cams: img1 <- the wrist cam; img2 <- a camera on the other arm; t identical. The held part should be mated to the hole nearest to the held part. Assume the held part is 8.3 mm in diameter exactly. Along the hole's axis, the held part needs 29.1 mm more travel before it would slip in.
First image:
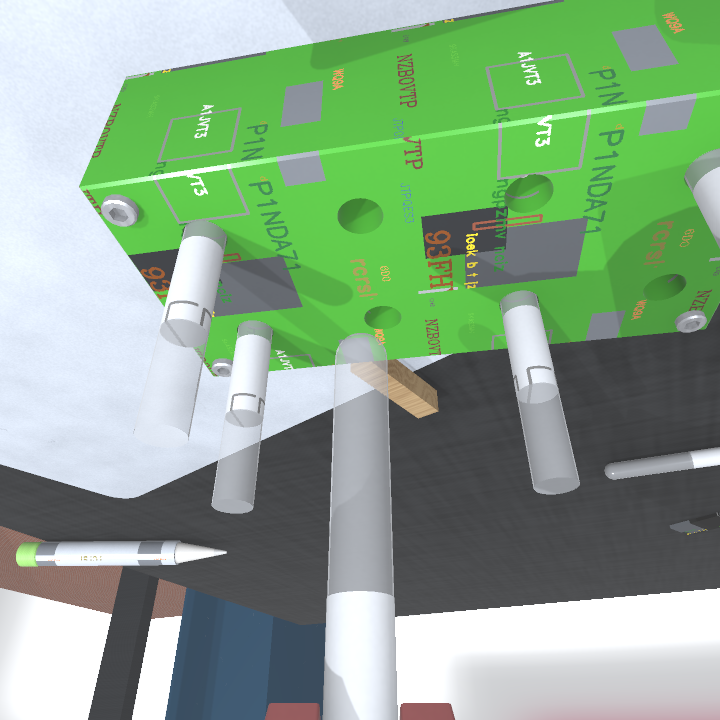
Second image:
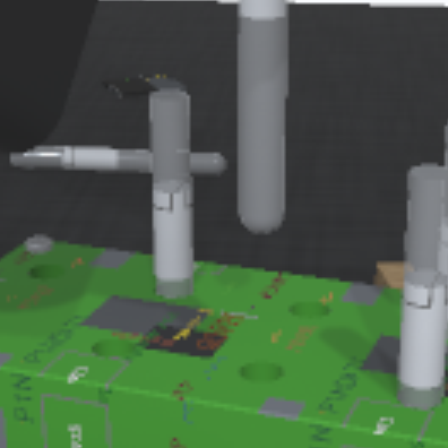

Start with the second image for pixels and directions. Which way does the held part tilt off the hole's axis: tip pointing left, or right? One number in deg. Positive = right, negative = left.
0
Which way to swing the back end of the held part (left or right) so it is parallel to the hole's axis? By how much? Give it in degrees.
0 deg
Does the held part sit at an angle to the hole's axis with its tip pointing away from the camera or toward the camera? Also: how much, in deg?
0 deg
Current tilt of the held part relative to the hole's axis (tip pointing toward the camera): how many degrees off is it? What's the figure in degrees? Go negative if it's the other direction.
0
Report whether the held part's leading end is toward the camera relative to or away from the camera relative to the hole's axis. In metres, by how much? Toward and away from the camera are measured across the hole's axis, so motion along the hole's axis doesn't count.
0.0002 m away
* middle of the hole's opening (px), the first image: [360, 216]
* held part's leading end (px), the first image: [361, 338]
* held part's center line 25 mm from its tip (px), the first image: [360, 482]
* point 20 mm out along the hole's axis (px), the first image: [360, 295]
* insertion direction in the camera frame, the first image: [0.00, -0.82, 0.57]
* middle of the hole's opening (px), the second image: [261, 371]
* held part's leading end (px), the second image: [261, 231]
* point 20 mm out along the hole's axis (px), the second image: [261, 277]
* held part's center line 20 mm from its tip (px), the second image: [262, 126]
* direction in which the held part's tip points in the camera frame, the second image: [-0.01, 0.91, 0.42]
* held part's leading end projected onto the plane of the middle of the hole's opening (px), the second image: [261, 371]
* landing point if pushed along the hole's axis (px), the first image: [361, 217]
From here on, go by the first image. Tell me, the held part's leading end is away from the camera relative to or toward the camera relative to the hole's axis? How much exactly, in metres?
0.0002 m away
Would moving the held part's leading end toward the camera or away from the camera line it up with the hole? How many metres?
0.0002 m toward
